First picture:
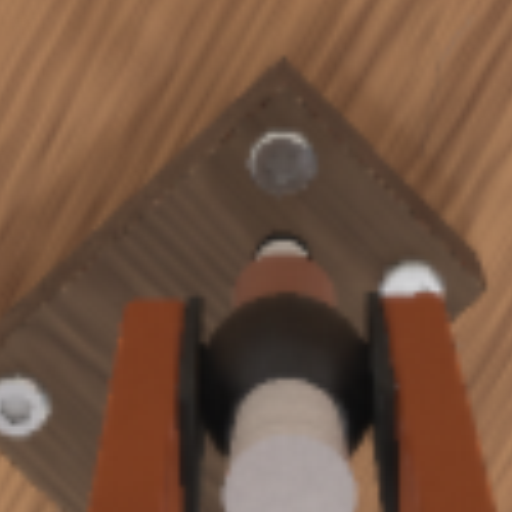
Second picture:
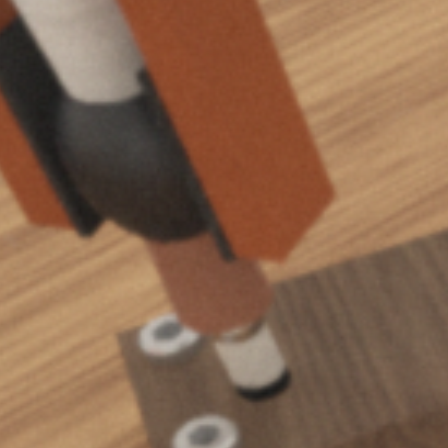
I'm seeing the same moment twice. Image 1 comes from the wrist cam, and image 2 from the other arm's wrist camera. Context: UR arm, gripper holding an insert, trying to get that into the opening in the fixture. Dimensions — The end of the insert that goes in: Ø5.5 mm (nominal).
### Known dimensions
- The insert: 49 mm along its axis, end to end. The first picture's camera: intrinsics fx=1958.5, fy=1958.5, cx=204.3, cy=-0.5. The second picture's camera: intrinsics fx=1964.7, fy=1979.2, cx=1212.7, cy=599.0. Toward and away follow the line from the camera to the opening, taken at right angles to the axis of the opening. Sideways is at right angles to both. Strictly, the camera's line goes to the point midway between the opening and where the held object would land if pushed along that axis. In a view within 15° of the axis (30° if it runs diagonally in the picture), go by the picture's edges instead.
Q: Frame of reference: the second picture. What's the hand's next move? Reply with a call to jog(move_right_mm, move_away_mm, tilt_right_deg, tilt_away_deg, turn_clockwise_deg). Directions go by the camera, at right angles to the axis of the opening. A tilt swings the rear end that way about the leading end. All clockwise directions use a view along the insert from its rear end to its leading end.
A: jog(0.0, 0.0, 0, 0, 0)
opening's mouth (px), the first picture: [282, 259]
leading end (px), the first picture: [282, 265]
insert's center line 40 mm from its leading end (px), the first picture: [288, 442]
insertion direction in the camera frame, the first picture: [0.03, -0.22, 0.98]
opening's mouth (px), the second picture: [264, 382]
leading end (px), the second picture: [258, 371]
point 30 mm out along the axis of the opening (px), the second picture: [153, 155]
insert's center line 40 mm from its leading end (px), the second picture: [103, 51]
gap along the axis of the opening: 1.7 mm
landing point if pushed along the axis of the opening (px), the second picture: [264, 382]
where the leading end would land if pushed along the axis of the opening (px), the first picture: [282, 259]
